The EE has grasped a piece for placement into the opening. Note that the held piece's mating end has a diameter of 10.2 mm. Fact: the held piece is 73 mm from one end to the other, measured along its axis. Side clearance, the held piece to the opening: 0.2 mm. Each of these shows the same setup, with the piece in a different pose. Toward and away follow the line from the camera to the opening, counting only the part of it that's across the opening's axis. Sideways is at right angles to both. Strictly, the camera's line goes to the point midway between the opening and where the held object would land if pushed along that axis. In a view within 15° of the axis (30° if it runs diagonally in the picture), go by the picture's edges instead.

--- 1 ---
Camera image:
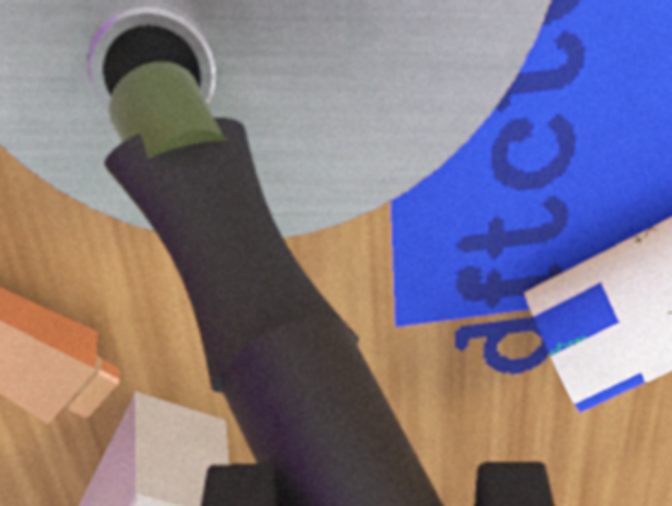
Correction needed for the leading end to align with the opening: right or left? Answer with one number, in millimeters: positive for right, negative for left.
0.1
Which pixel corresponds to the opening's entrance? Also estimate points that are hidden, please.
(152,74)

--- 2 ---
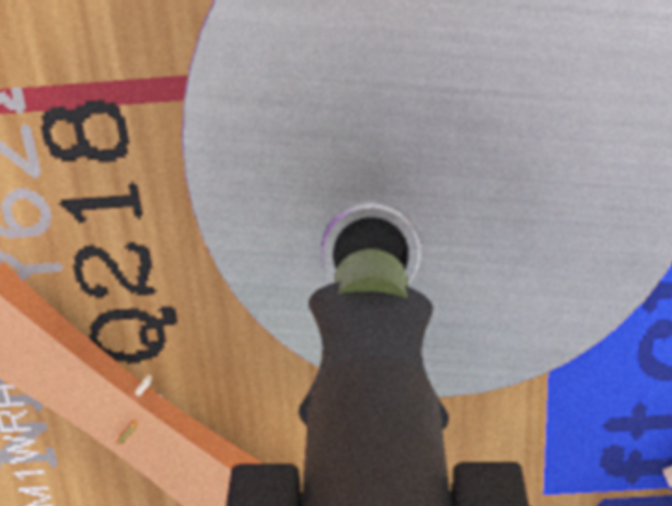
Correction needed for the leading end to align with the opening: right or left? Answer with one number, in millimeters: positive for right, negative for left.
0.2
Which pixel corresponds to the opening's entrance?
(370,255)

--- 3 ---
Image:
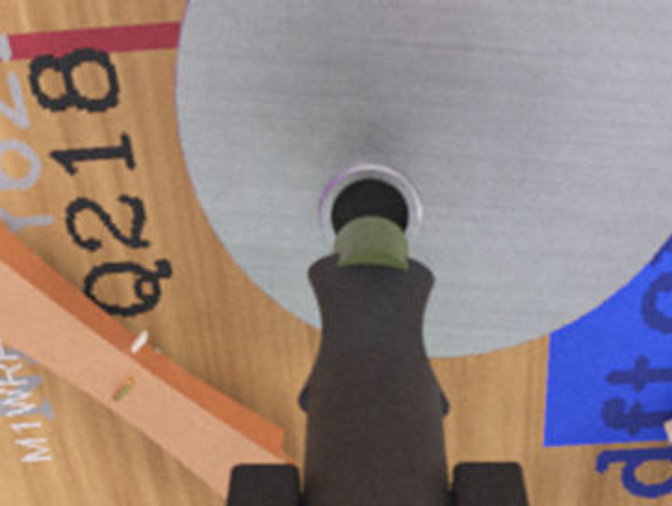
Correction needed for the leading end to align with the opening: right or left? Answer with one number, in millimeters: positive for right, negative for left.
0.0
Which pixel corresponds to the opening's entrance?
(369,217)

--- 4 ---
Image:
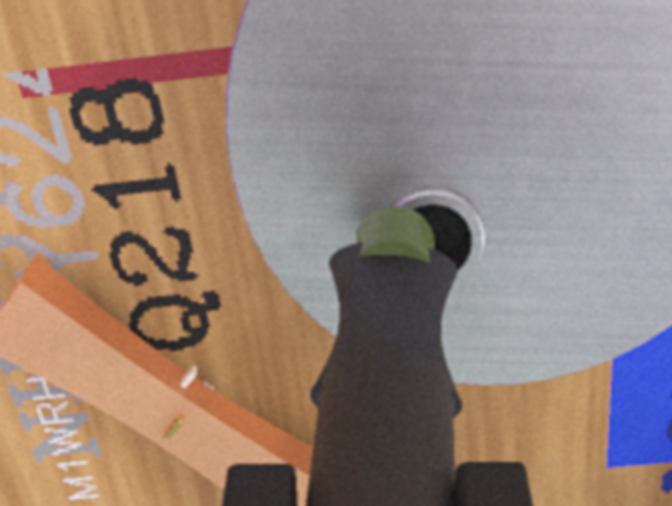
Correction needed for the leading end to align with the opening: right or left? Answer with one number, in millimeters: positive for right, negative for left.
4.7
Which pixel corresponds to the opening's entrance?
(431,244)

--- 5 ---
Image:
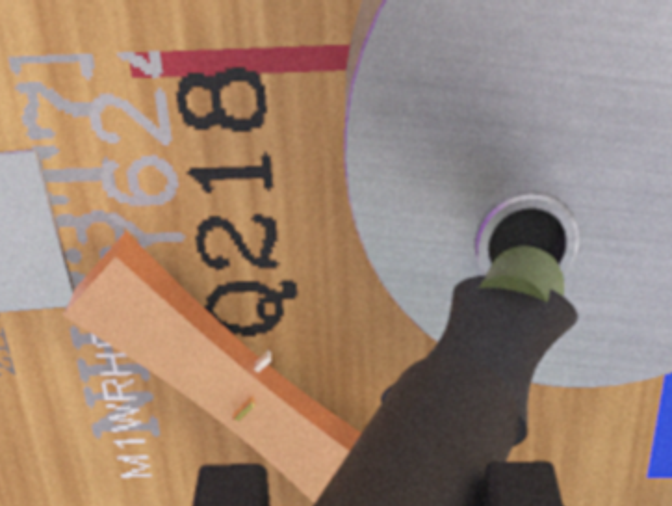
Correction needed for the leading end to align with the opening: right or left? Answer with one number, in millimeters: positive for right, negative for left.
1.4
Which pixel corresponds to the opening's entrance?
(527,246)

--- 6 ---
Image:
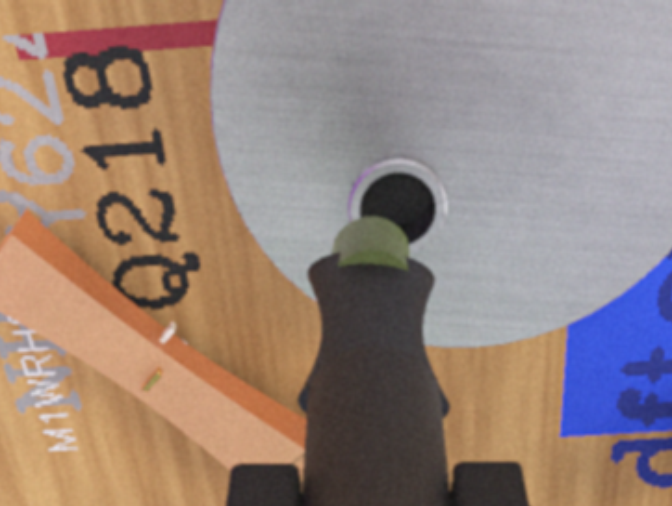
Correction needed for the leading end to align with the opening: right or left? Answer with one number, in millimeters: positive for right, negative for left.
3.9
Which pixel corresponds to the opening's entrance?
(397,210)
